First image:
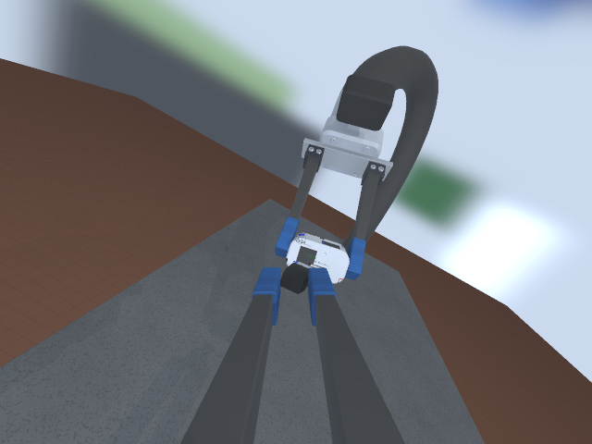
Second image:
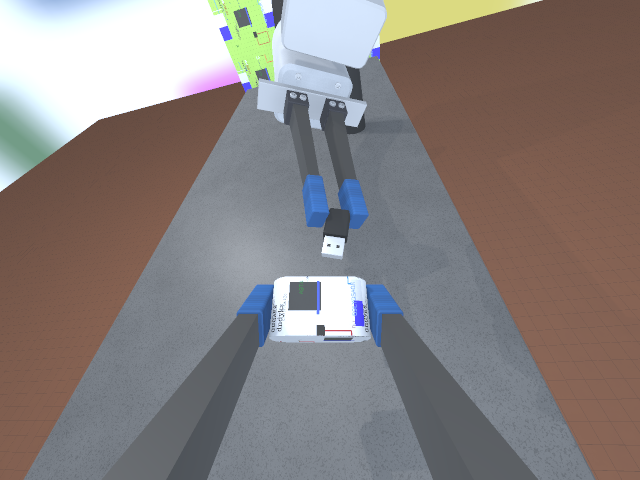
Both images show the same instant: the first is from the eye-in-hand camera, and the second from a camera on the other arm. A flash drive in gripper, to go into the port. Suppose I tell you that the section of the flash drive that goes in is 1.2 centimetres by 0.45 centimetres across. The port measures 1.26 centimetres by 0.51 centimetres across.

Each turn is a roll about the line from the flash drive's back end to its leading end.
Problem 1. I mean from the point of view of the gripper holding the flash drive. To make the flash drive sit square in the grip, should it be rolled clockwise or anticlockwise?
Anticlockwise
